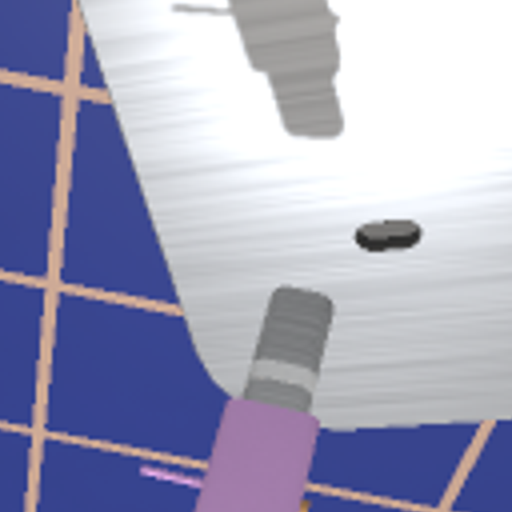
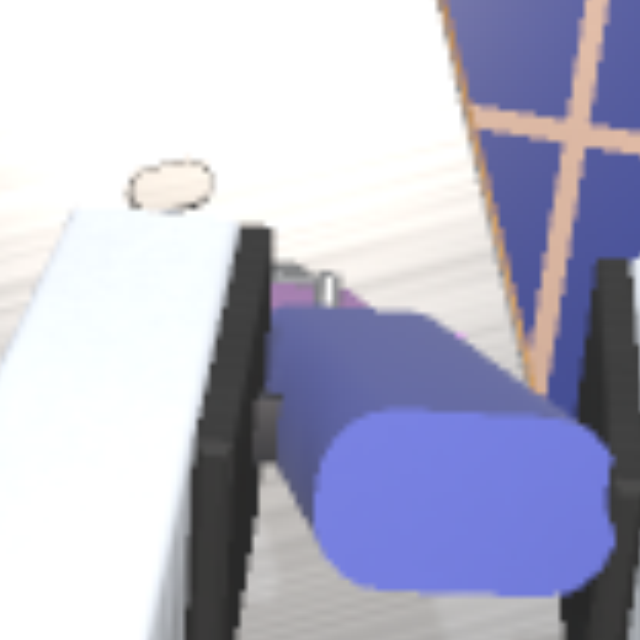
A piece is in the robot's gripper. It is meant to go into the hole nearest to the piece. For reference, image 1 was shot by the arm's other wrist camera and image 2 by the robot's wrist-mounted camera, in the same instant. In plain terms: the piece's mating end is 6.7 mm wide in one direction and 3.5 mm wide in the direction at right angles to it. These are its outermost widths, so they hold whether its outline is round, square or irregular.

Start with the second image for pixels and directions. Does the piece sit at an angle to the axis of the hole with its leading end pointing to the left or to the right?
left
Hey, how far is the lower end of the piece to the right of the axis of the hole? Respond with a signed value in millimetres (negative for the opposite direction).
+8.7
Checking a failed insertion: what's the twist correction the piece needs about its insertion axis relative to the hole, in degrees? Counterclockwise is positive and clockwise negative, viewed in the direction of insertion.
18°
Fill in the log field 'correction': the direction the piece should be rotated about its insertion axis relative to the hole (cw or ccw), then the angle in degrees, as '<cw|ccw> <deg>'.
ccw 18
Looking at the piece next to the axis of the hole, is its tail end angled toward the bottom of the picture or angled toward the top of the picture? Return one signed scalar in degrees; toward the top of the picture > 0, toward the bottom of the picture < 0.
+2
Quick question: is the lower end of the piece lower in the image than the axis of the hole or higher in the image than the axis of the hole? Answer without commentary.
lower
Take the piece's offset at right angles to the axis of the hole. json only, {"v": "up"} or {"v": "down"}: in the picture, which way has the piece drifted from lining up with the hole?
{"v": "down"}
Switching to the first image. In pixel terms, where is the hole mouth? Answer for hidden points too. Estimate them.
(388, 235)
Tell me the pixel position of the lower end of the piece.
(302, 301)
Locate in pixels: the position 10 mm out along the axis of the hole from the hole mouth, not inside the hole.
(385, 295)
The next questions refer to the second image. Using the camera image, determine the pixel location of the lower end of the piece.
(269, 283)
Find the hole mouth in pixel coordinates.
(170, 188)
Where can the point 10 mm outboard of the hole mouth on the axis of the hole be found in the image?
(164, 200)
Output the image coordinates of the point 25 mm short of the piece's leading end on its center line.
(309, 328)
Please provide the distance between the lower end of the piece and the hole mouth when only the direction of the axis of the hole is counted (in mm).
17.8 mm
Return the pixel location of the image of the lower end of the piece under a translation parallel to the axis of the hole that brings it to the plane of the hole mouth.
(269, 252)
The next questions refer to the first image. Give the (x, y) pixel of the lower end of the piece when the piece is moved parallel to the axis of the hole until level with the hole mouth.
(314, 191)
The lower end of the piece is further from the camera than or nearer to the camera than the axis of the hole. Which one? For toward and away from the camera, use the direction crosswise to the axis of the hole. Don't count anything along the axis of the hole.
nearer
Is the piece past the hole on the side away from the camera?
No
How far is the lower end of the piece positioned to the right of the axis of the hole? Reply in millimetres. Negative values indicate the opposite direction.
-8.6
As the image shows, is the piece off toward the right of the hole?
No
